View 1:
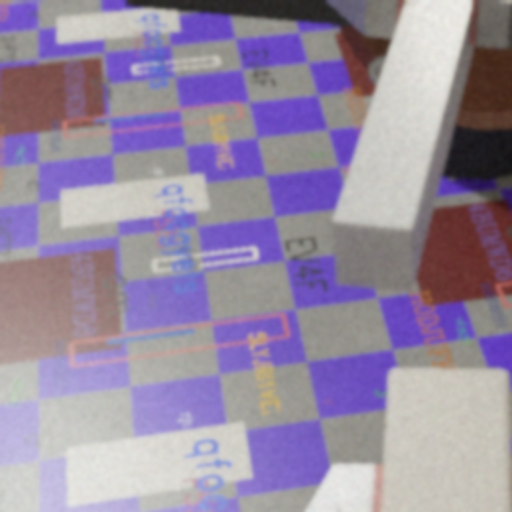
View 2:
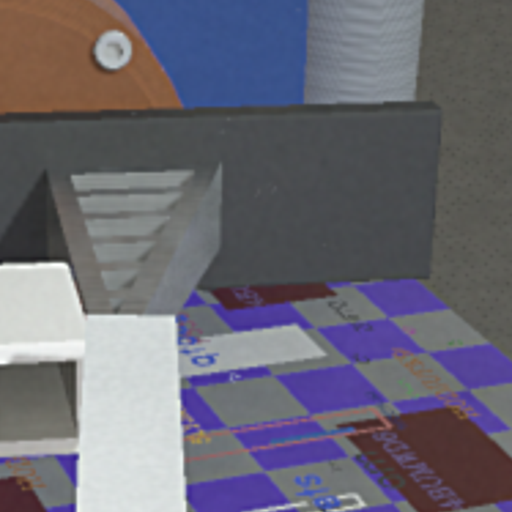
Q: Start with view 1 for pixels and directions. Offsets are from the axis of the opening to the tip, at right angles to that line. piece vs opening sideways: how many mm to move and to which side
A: 9 mm, right
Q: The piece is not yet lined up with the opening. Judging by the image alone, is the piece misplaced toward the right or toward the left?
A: Toward the left
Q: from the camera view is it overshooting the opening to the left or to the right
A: to the left
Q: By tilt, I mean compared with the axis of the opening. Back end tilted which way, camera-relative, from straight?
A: Away from the camera.
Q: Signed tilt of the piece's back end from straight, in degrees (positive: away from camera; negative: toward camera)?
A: +3°
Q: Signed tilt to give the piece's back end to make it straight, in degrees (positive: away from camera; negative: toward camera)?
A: -3°
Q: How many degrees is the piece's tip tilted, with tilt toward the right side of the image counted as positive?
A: -8°
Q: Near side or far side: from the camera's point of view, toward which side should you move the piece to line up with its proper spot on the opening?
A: Far side
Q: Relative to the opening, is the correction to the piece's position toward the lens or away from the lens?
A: Away from the lens
